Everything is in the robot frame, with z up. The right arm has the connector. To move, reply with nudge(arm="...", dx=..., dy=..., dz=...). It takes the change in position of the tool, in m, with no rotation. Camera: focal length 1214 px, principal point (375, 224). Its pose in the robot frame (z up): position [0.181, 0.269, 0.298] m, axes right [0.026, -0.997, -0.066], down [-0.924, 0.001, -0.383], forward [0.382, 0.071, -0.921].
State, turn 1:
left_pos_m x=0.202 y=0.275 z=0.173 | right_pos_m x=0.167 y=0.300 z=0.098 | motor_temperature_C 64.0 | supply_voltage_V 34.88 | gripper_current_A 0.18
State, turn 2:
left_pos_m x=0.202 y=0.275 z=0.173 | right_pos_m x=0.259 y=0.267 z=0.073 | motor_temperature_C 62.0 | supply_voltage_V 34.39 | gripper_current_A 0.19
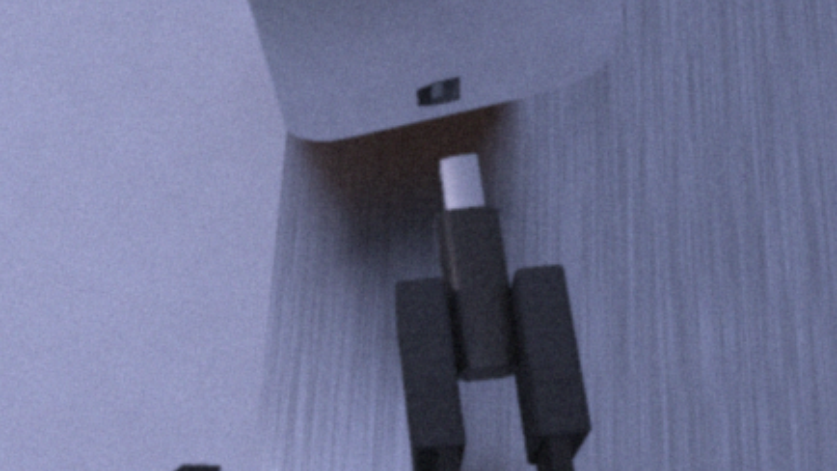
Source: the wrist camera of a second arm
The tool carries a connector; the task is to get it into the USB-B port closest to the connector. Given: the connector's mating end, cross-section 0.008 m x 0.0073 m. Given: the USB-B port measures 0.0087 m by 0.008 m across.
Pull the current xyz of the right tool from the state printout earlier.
x=0.259 y=0.267 z=0.073
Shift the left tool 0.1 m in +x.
nudge(arm="left", dx=0.100, dy=0.000, dz=0.000)
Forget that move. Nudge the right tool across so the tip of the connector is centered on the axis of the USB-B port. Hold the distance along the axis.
nudge(arm="right", dx=0.000, dy=0.000, dz=0.000)
